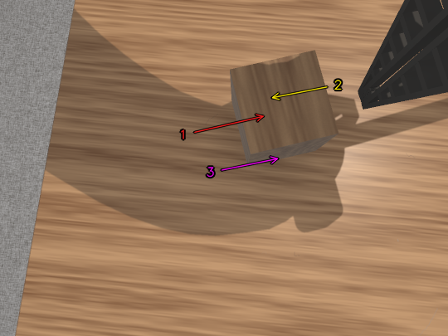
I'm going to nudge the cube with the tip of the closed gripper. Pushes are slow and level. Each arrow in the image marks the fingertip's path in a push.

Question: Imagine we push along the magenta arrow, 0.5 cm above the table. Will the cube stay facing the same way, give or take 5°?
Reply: No
